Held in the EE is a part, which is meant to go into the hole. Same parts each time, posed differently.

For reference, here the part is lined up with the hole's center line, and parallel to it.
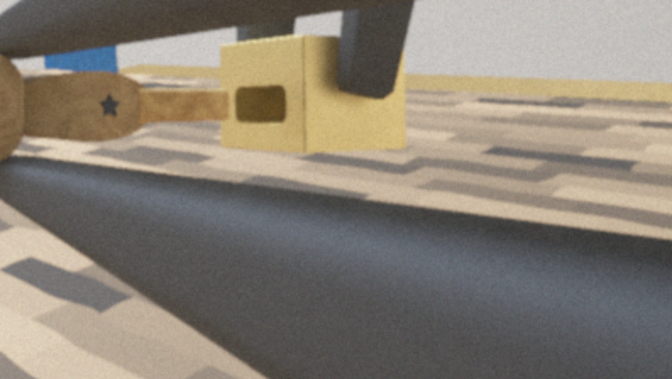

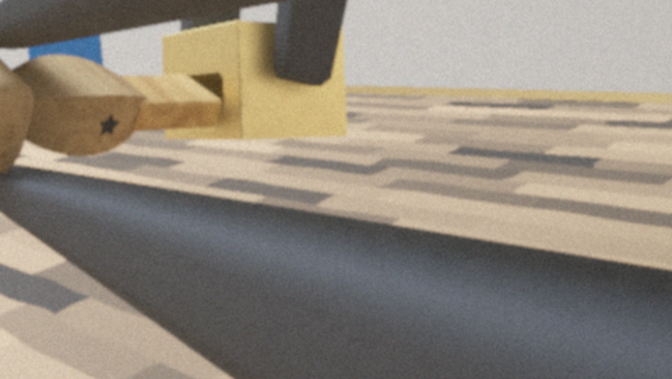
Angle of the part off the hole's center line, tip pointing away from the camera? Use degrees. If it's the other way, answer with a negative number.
4
